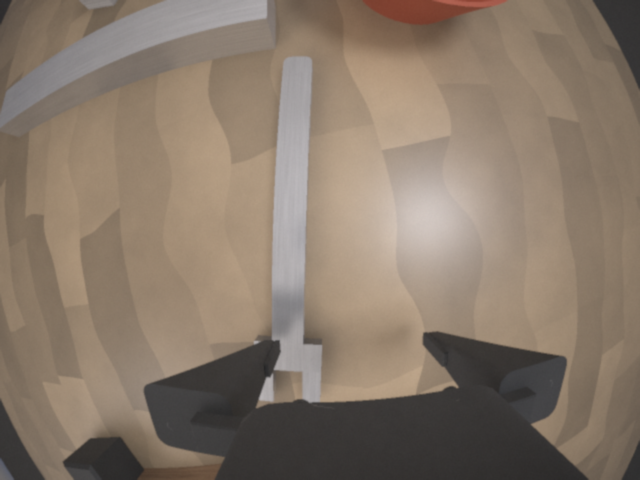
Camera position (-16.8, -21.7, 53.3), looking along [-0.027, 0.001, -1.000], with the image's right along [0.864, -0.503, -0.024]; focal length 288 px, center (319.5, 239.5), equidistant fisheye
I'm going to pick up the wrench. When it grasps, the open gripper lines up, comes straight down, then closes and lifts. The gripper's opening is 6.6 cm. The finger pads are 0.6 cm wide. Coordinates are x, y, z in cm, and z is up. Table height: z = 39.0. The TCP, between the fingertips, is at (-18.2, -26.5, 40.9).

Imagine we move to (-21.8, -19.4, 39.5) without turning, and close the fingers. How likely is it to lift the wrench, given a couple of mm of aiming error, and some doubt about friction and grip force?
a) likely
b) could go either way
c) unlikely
c

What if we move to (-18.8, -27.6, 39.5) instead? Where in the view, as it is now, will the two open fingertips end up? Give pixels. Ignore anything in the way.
(285, 358) and (412, 351)

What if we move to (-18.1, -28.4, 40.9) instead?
(303, 375) and (439, 365)

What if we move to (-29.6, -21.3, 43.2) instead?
(60, 349) and (146, 369)

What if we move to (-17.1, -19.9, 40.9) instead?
(226, 208) and (373, 201)
